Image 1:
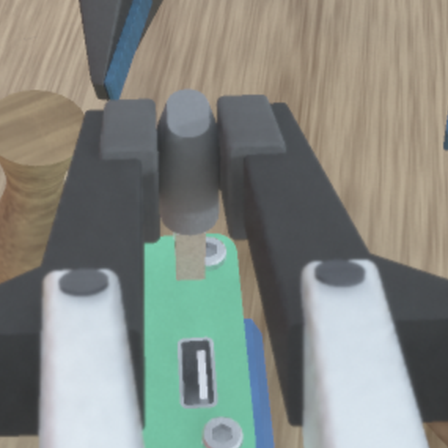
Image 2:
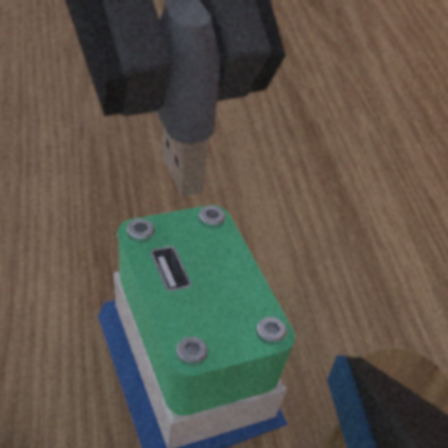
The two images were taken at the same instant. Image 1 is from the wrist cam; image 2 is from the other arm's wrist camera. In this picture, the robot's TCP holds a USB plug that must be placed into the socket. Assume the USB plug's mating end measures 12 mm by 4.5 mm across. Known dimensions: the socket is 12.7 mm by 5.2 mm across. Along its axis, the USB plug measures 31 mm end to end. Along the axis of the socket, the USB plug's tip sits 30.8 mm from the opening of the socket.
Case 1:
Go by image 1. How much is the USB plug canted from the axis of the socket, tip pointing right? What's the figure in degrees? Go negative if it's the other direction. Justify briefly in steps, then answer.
Tip at (188, 249)
30 mm back along its center line: (188, 116)
If it were straight, that would be at (179, 116)
The difference has a component of 8.9 px right
At about 7.29 px/mm, that's 8.9 / 7.29 = 1.2 mm
Its tail end leans asin(1.2 / 30) = 2° that way, so its tip points left
Final answer: -2

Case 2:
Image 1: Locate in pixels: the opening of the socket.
(197, 372)

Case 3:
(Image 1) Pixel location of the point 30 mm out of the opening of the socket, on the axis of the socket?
(189, 270)

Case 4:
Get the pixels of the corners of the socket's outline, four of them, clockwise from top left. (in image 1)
(180, 341), (209, 340), (214, 403), (183, 405)

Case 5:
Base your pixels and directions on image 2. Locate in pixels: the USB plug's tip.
(182, 174)

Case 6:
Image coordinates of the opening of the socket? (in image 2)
(170, 268)

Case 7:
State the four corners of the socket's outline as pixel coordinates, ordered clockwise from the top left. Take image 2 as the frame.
(152, 251), (172, 247), (189, 285), (168, 289)

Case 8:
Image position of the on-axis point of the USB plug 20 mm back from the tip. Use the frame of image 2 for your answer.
(185, 78)

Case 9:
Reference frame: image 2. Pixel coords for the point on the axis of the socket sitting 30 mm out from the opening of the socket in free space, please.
(177, 166)

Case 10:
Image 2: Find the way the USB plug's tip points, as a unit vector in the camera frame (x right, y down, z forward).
[-0.07, 0.55, 0.83]

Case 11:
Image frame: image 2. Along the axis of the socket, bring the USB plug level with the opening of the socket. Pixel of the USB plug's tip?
(174, 278)

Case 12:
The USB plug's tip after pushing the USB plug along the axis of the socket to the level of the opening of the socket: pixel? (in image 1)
(196, 354)

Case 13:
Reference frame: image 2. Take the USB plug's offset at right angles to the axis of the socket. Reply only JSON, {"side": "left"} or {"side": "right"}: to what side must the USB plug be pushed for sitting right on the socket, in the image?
{"side": "left"}

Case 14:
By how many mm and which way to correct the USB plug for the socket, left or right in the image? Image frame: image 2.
1.2 mm left
